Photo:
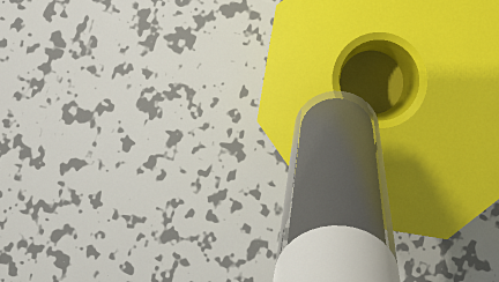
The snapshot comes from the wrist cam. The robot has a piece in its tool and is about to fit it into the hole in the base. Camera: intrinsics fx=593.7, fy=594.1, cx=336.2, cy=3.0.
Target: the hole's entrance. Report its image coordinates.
(379, 79)
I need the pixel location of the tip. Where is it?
(336, 127)
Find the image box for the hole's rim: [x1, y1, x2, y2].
[339, 39, 420, 120]
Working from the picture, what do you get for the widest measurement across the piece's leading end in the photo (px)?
76
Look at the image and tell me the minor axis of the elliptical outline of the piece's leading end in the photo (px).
67
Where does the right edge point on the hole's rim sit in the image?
(420, 79)
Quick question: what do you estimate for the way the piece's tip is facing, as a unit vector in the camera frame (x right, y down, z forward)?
[0.00, -0.30, 0.95]
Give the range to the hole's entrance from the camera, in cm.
17.0 cm
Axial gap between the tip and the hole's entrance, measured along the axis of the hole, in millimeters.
Unclear from nearly end-on: about 3 to 21 mm. A look from the side would settle it.
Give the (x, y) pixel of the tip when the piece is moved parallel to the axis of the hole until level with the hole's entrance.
(337, 125)
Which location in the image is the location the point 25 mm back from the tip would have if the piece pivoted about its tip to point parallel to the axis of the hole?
(335, 134)
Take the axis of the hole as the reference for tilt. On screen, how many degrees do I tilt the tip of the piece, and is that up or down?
26°, down
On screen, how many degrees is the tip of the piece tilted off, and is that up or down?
26°, up
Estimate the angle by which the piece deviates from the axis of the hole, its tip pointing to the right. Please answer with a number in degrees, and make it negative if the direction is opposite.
0
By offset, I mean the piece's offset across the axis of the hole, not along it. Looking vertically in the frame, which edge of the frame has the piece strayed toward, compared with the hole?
The bottom edge
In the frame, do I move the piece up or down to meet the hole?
up
